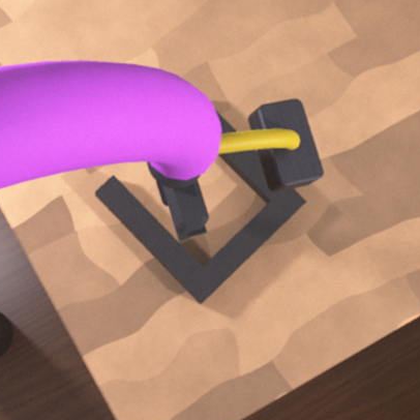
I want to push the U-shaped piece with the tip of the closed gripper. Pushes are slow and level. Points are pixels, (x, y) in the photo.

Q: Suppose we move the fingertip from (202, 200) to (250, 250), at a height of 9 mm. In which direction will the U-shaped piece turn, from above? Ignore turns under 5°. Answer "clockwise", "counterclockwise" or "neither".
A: neither
